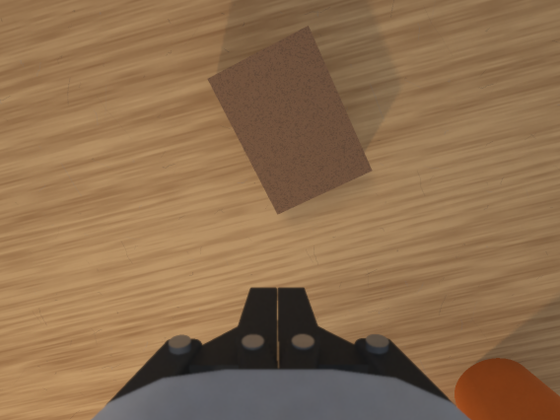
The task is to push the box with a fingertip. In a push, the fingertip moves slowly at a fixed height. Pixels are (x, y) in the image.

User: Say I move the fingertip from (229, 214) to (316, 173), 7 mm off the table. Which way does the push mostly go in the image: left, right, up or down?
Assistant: right

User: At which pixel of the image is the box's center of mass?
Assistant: (290, 122)

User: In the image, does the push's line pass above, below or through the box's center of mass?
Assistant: Below it

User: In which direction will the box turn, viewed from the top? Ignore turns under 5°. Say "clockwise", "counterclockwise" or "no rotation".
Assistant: counterclockwise
